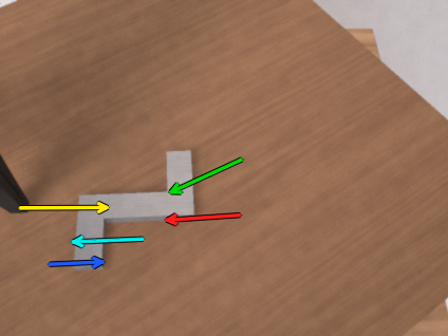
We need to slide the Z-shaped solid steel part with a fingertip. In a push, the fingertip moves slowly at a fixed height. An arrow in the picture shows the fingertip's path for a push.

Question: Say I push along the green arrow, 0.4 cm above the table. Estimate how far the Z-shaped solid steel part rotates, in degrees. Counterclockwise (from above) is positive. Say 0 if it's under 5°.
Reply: 0
